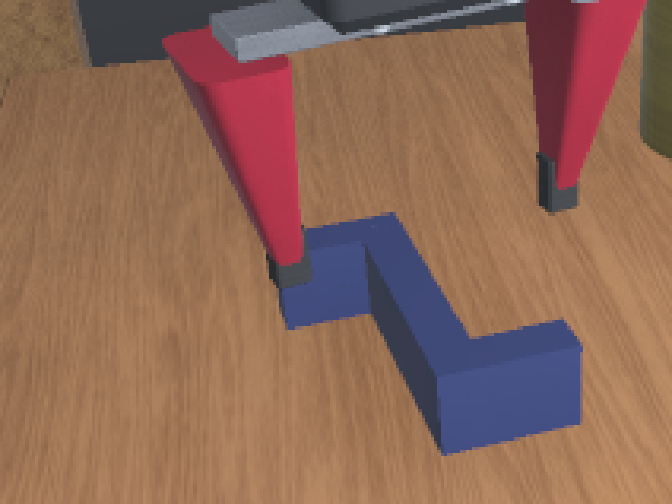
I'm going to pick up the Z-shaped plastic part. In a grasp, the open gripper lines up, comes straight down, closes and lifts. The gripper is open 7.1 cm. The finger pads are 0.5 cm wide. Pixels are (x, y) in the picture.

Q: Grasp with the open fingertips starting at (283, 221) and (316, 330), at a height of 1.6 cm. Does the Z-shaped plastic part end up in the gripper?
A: Yes.
